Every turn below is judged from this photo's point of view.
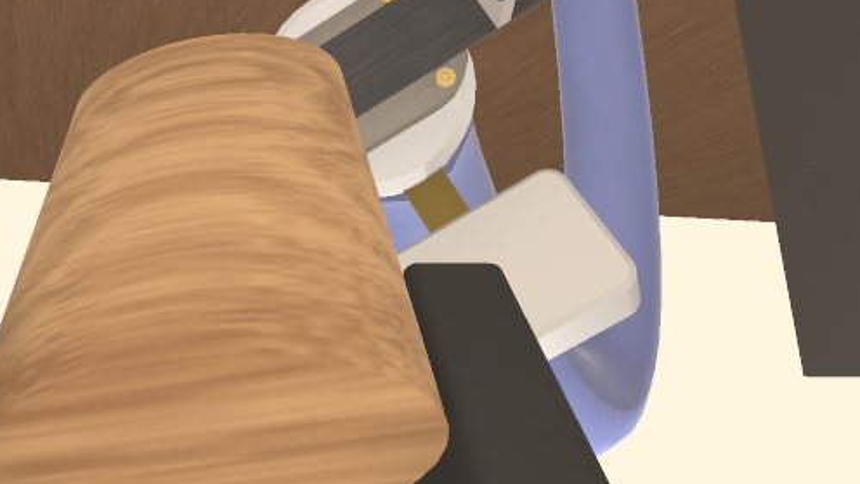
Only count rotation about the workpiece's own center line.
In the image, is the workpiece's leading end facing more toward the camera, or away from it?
Away
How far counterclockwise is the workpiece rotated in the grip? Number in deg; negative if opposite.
12.8
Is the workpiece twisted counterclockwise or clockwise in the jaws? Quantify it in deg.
12.8° counterclockwise
